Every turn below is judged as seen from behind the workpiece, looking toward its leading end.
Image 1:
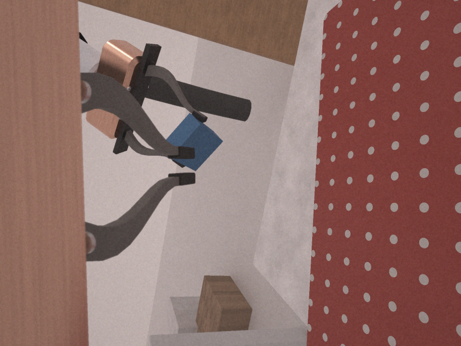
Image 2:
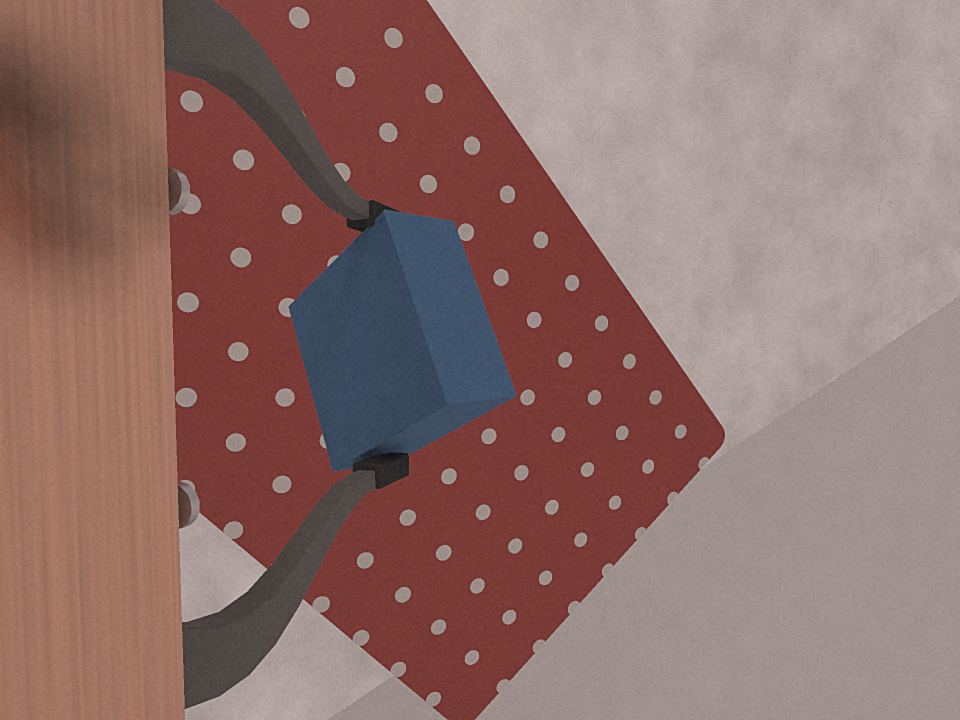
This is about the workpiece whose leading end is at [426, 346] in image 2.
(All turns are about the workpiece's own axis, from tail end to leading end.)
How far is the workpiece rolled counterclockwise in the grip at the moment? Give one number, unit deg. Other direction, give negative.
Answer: 24
